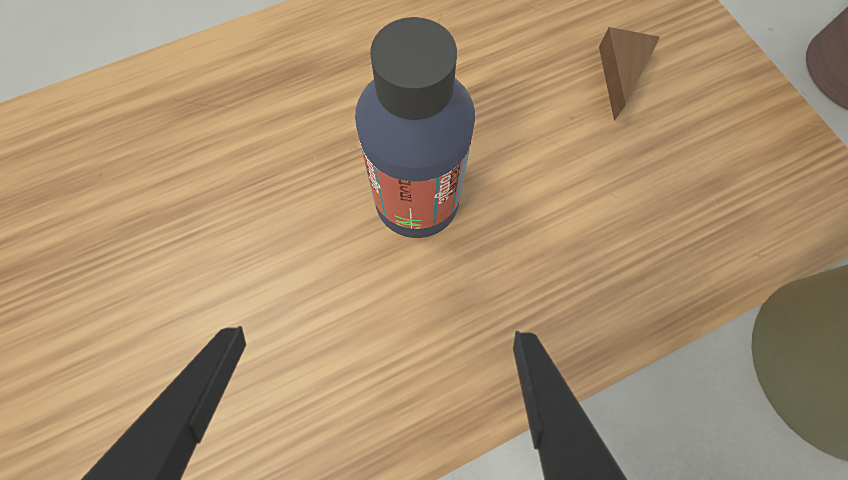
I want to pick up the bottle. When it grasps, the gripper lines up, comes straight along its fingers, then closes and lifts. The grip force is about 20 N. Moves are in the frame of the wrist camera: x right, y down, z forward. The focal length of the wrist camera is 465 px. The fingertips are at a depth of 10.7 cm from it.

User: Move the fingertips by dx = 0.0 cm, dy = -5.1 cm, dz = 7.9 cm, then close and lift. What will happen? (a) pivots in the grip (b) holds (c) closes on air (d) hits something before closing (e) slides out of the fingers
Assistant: e
